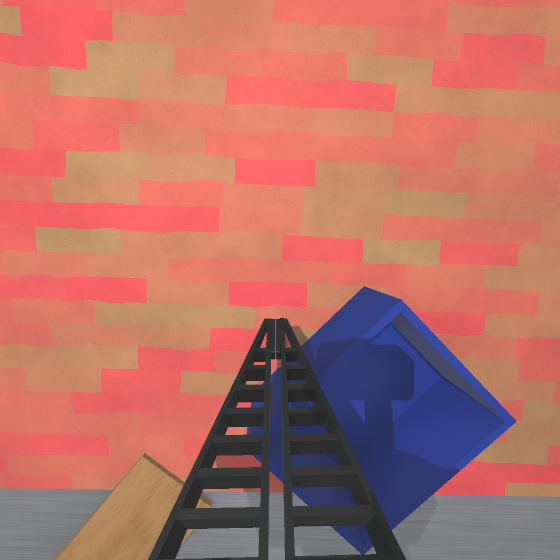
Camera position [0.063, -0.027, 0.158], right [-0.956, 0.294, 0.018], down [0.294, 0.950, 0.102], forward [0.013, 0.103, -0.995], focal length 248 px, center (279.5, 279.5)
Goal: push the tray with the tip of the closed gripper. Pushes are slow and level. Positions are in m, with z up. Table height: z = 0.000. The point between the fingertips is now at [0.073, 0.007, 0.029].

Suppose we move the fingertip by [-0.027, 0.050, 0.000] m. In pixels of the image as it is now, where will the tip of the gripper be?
[349, 392]

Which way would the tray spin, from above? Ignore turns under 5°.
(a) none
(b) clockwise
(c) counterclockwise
a

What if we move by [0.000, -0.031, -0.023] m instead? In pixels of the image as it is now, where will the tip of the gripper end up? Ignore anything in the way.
[260, 264]
